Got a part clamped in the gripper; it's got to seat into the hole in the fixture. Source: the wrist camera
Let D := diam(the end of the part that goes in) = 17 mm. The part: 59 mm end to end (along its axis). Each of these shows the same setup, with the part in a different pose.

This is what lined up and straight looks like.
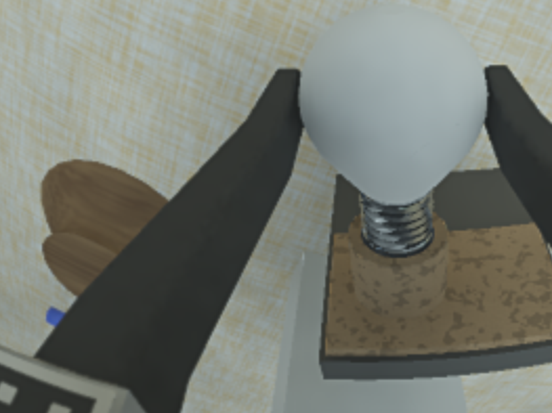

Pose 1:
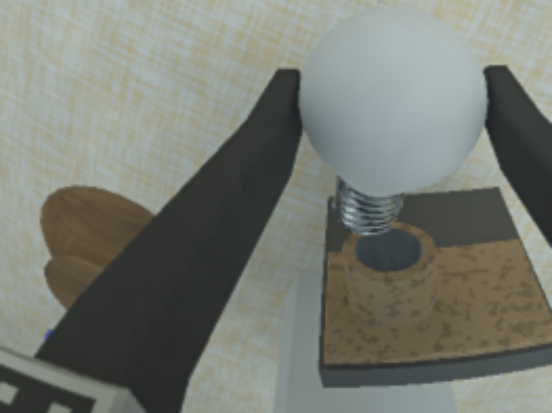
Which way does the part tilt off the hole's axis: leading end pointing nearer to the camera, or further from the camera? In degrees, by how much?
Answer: Further, 14 degrees

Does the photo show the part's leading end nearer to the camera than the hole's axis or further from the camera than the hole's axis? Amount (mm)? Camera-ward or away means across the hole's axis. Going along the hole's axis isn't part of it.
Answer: Further, 2.0 mm

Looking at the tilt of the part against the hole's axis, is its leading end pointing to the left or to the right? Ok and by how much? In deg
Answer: Left, 11 degrees

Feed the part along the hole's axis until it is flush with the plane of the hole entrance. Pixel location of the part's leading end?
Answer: [367, 245]

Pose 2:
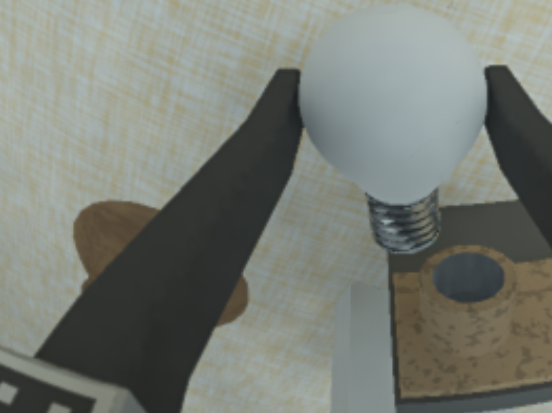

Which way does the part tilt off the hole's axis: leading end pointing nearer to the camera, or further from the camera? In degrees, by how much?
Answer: 0 degrees

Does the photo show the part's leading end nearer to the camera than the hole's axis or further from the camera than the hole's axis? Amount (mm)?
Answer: Further, 5.5 mm

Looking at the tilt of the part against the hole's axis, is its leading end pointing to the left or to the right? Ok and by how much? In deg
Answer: Right, 2 degrees

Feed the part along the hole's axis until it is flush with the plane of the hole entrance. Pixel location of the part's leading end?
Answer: [407, 261]

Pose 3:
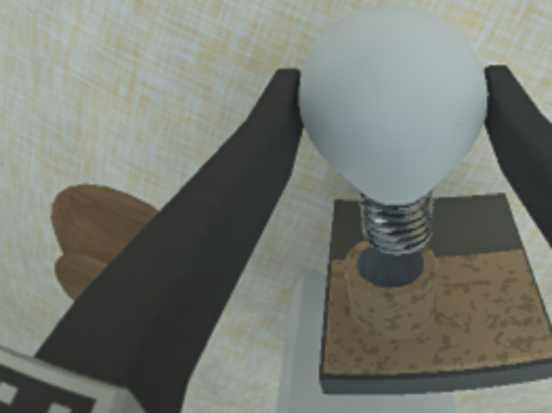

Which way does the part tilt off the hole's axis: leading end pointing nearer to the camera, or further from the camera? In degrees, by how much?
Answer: 0 degrees

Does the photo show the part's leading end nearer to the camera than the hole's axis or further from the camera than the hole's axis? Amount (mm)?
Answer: Nearer, 3.3 mm

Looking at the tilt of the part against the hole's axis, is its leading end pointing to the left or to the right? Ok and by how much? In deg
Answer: 0 degrees

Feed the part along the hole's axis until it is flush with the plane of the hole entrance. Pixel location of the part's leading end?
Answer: [399, 272]

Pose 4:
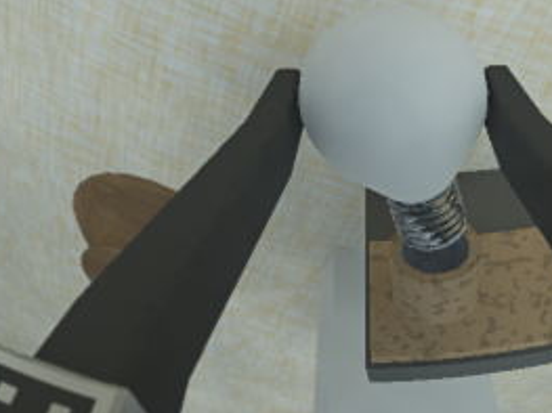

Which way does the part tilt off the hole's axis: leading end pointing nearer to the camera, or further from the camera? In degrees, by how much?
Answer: Nearer, 3 degrees

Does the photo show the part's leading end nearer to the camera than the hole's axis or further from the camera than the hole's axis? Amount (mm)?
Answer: Nearer, 1.8 mm

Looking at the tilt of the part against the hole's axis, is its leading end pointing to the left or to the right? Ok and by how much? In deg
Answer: Right, 11 degrees

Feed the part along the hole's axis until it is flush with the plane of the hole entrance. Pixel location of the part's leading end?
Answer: [434, 253]

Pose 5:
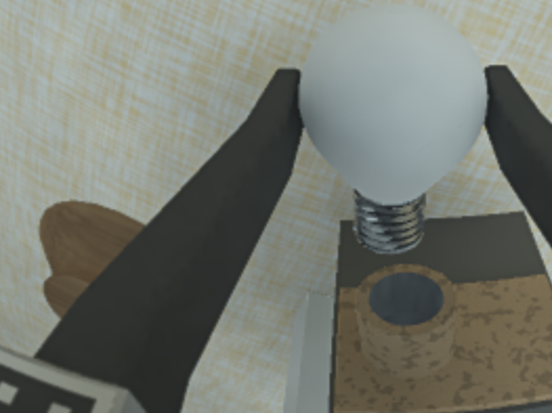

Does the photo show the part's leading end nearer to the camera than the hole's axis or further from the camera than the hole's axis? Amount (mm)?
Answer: Further, 11.8 mm

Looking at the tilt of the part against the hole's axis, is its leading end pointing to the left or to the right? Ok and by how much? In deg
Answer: Left, 3 degrees

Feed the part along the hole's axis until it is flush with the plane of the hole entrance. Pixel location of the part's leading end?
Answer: [390, 264]

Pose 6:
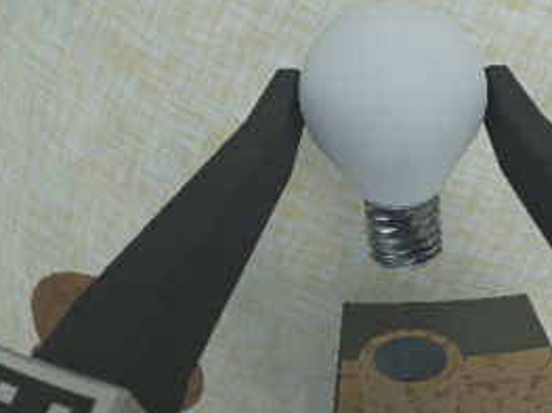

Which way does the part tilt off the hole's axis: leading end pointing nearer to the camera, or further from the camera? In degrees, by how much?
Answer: 0 degrees

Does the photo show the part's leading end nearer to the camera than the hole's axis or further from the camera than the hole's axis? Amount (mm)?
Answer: Further, 5.9 mm

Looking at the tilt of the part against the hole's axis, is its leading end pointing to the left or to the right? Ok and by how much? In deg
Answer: Right, 4 degrees

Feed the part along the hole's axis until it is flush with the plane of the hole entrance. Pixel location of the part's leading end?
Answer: [408, 343]
